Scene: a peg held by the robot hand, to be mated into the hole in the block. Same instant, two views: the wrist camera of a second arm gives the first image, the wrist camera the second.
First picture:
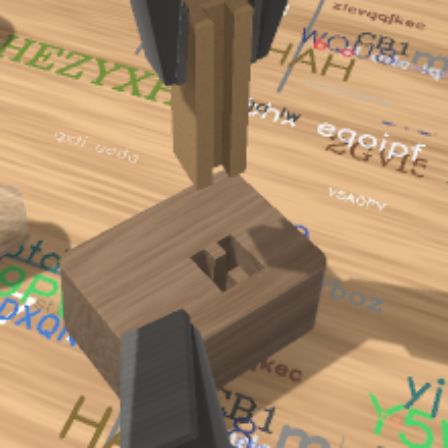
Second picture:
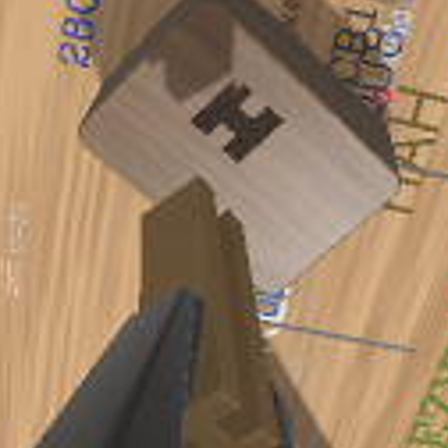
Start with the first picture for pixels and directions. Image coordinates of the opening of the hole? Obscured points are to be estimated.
(227,262)
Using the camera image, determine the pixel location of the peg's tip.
(209,163)
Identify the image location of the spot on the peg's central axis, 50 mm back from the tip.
(209,20)
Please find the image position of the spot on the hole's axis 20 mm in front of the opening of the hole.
(232,210)
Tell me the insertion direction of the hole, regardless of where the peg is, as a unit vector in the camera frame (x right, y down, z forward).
[0.02, 0.75, 0.66]
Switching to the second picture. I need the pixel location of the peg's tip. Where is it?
(191,217)
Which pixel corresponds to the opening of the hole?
(237,120)
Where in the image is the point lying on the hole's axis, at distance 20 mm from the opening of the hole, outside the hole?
(230,163)
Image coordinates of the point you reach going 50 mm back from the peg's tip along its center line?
(208,407)
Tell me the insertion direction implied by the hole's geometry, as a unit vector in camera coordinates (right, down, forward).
[0.02, -0.54, 0.84]
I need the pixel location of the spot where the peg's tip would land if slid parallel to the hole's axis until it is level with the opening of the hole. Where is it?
(206,151)
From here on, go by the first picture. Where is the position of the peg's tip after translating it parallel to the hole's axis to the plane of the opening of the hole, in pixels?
(203,239)
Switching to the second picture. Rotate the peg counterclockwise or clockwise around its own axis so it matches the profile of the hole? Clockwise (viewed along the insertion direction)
Counterclockwise
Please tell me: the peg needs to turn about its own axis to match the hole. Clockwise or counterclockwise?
Counterclockwise
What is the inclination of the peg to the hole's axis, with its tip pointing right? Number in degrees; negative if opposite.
-8.4
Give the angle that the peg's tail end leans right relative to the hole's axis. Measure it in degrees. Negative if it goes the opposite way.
8.4
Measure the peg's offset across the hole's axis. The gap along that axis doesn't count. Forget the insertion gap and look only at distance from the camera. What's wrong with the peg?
Too far from the camera.
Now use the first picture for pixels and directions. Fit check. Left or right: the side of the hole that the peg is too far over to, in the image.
Left
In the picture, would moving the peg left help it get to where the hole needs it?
No
